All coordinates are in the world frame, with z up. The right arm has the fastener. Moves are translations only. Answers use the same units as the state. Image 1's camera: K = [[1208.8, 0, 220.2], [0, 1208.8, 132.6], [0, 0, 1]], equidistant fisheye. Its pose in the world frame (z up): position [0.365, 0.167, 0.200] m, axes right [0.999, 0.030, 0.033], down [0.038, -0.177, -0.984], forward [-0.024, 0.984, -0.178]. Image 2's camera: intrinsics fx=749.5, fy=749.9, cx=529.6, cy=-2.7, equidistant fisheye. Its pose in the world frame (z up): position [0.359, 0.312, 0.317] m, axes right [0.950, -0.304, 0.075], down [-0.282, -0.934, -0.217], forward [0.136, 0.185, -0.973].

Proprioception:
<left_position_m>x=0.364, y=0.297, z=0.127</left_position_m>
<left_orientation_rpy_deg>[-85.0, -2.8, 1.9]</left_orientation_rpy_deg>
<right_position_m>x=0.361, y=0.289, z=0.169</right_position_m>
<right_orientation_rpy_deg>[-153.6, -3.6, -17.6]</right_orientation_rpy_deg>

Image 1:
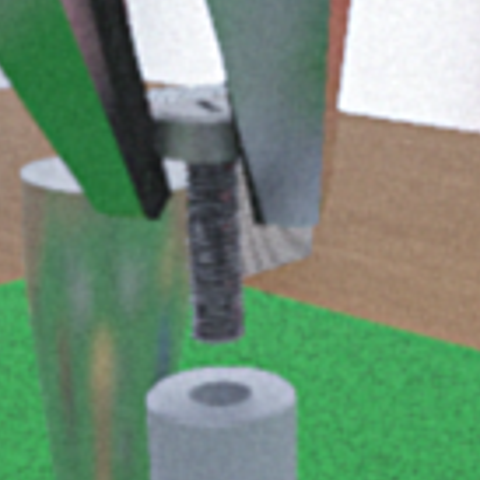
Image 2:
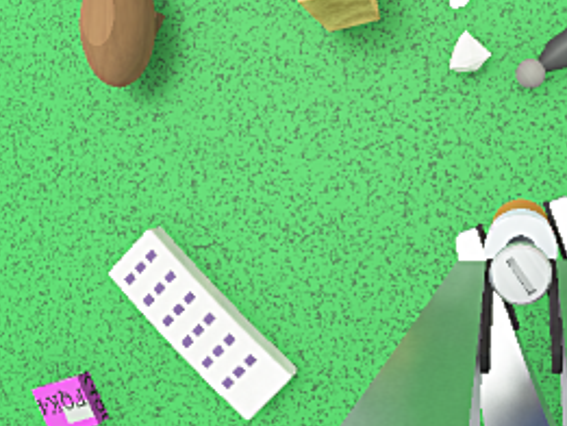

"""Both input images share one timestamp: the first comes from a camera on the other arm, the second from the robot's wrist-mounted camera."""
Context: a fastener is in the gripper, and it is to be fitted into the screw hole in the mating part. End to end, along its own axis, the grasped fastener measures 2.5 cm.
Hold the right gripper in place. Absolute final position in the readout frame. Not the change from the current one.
x=0.361, y=0.289, z=0.169
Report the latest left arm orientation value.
[-85.0, -2.8, 1.9]
